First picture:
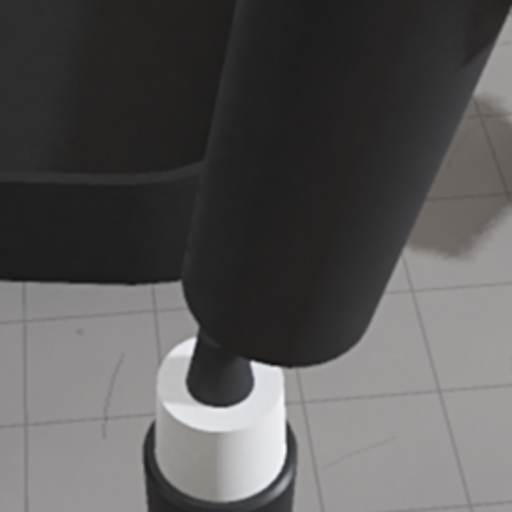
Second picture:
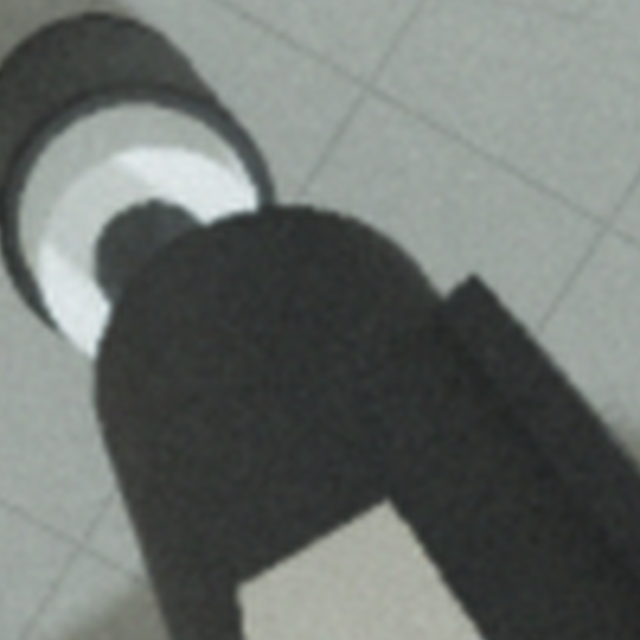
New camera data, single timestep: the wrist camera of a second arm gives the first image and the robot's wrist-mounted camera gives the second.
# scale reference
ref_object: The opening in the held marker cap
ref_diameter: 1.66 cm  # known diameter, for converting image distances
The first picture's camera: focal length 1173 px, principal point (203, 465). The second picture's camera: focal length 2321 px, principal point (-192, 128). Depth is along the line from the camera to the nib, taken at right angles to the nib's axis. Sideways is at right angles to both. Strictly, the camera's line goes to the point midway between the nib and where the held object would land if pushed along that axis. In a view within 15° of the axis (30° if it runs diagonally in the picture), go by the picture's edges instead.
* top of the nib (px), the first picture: (220, 330)
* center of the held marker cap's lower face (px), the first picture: (278, 289)
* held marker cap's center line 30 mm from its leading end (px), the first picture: (354, 52)
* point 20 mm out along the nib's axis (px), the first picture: (220, 183)
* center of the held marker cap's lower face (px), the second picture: (270, 371)
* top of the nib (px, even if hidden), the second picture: (169, 293)
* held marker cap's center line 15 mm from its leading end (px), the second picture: (337, 499)
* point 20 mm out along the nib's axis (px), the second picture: (211, 386)
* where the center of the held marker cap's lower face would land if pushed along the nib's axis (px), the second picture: (256, 346)
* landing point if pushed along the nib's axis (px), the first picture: (275, 327)

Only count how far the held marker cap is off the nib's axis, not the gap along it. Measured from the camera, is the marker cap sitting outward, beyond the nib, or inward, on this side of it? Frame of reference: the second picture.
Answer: Outward

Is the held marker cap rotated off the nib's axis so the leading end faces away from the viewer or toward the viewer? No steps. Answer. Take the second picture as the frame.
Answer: toward

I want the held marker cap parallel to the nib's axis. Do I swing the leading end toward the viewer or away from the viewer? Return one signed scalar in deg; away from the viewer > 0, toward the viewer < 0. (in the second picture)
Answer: 10
